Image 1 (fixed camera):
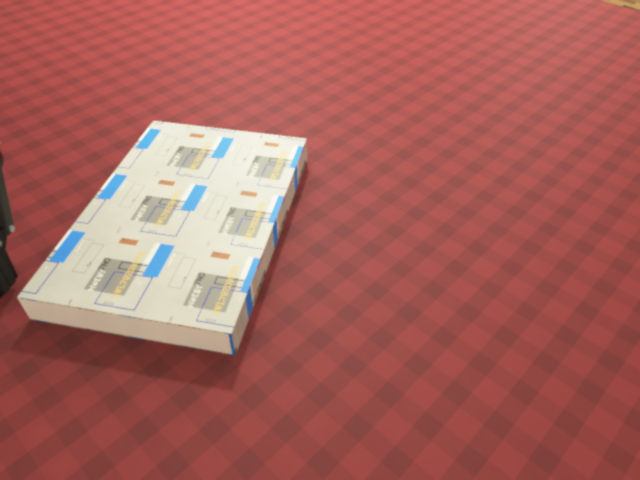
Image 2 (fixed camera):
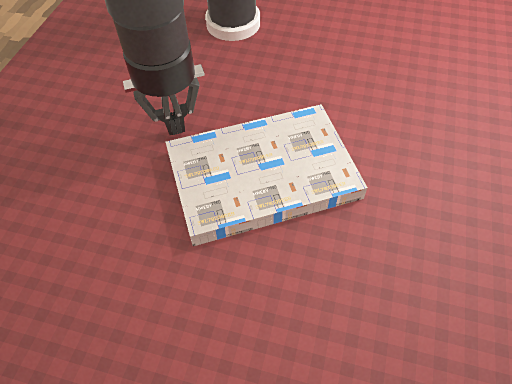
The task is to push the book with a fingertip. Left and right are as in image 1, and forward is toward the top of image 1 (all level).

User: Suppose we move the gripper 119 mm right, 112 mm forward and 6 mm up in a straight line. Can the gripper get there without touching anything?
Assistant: No
